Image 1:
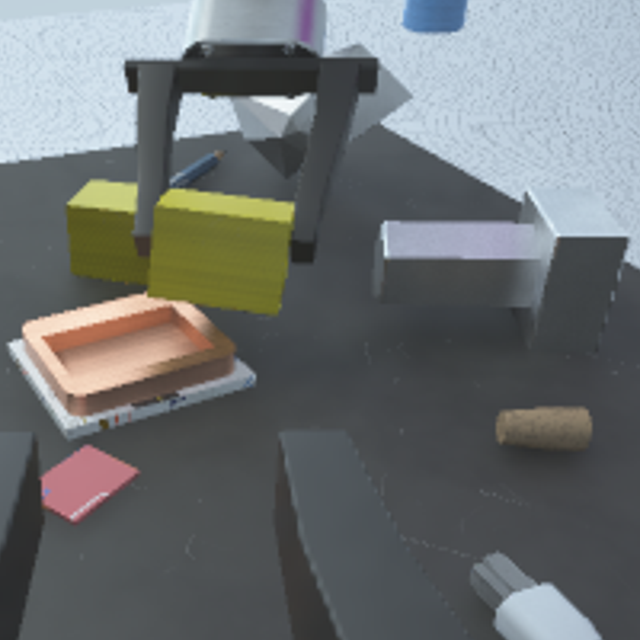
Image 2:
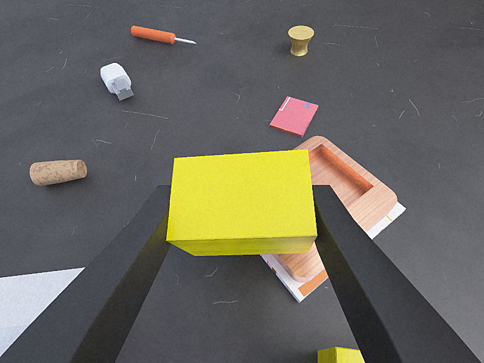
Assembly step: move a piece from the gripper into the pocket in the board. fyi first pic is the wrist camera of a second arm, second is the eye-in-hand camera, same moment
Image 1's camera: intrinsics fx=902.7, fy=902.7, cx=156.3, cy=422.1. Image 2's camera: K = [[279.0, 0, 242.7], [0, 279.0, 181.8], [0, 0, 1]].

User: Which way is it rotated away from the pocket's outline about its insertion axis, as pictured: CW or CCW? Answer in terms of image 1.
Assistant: CW

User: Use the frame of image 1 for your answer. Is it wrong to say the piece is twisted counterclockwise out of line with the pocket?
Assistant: Yes

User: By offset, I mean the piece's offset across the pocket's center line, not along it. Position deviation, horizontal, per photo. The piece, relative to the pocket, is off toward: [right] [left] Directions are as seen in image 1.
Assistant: Right

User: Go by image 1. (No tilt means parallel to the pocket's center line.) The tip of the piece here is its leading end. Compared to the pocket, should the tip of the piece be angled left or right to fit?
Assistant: Right.

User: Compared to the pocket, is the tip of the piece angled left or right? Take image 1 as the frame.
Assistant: Left.

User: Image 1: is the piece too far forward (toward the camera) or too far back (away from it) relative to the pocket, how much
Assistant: too far back, 15.6 mm

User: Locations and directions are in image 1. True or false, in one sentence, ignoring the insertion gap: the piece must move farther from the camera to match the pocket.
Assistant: False, it must not move farther from the camera.

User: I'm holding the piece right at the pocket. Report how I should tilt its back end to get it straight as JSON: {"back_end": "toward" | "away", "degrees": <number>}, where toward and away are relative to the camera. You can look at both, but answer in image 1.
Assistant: {"back_end": "toward", "degrees": 9.0}

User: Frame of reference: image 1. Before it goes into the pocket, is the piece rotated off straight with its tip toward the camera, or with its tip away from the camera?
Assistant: It's rotated with its tip toward the camera.
